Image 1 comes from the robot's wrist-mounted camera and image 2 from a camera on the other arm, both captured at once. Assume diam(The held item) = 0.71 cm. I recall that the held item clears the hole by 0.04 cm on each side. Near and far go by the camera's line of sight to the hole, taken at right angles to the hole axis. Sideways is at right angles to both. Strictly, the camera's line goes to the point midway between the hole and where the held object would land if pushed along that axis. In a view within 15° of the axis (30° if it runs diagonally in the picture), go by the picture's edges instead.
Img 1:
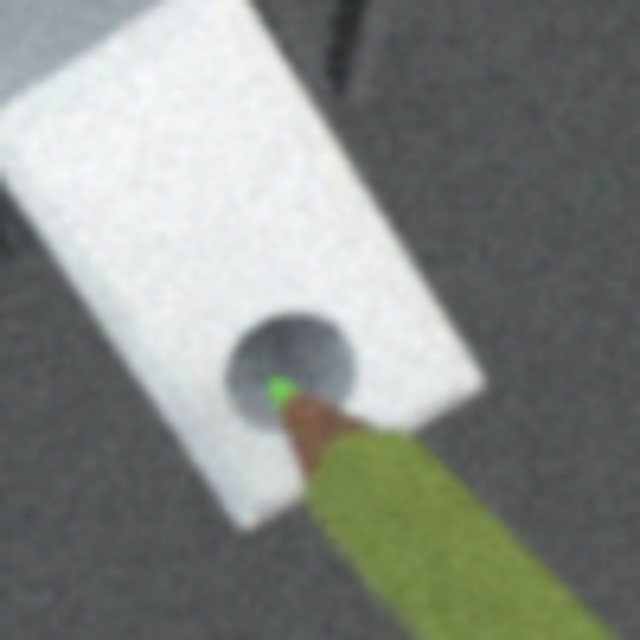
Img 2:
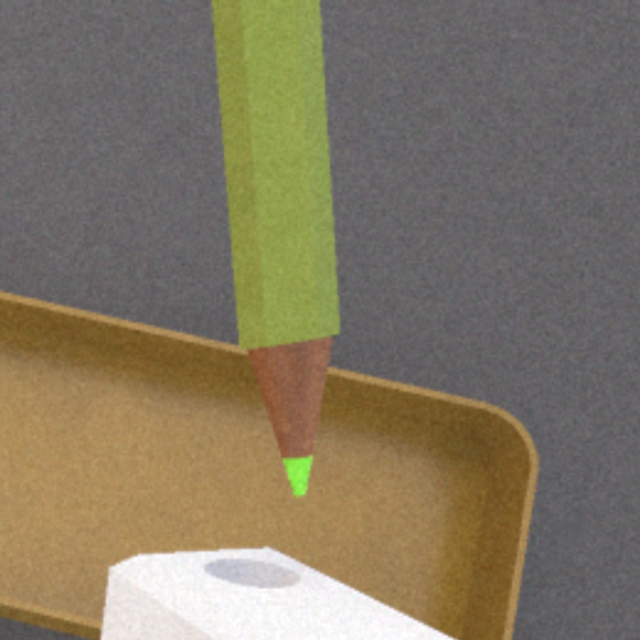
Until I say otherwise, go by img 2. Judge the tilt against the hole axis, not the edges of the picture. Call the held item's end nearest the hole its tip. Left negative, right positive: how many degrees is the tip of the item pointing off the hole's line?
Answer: 13°
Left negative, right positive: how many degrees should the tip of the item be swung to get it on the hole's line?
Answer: -13°
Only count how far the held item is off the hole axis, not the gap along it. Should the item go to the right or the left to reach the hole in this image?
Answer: The left
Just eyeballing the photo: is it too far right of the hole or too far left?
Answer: It's too far right.
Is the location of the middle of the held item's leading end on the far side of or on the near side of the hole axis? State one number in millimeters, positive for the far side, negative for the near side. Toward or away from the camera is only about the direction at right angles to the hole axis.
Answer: -2
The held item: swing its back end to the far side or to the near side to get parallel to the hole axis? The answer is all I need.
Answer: Near side
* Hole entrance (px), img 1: (291, 373)
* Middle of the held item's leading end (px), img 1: (274, 384)
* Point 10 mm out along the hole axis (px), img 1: (323, 437)
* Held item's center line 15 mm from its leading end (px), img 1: (387, 506)
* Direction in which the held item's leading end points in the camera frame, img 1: [-0.22, -0.45, 0.87]
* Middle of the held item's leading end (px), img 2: (299, 494)
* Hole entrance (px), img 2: (251, 572)
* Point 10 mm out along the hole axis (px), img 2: (271, 459)
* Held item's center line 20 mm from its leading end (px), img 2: (282, 241)
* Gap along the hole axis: 8 mm
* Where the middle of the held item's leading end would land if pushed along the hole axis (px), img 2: (283, 584)
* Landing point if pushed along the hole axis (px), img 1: (250, 337)
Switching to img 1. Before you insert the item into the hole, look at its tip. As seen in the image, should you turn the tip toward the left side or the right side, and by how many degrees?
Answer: The right side, 9 degrees
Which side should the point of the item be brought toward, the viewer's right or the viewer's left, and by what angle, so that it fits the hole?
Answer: The viewer's right, 9°
